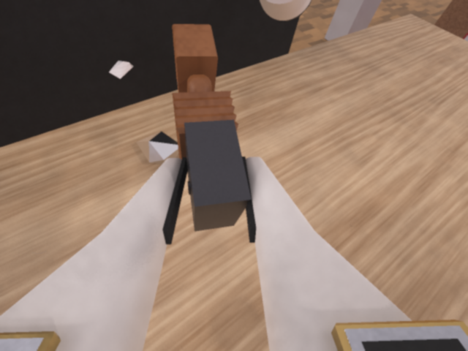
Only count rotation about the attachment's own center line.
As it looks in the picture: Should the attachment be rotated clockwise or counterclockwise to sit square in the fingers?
counterclockwise
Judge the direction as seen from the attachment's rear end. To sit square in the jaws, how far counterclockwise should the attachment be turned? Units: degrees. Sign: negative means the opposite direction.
+7
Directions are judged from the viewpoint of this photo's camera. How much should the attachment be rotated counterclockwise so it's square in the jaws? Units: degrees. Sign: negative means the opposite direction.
+7
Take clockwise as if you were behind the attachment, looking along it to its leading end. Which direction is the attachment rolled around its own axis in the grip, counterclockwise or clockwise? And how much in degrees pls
clockwise, 7 degrees
